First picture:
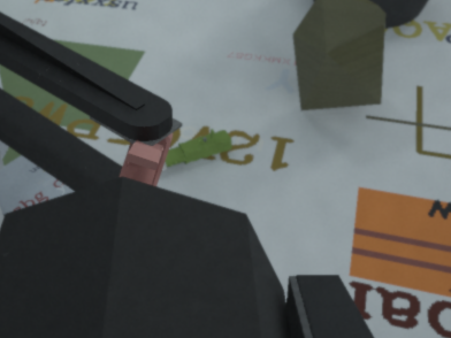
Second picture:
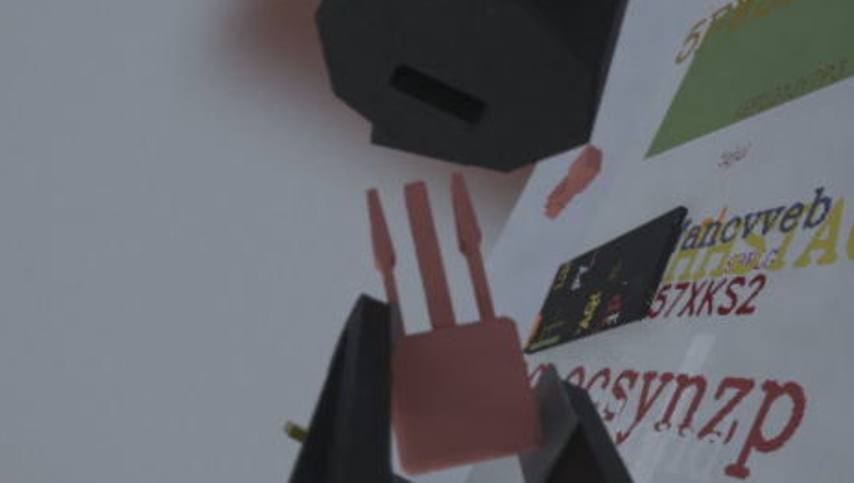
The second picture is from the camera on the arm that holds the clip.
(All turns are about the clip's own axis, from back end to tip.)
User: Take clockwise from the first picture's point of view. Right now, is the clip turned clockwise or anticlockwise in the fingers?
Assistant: clockwise

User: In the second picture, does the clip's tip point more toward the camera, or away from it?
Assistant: away
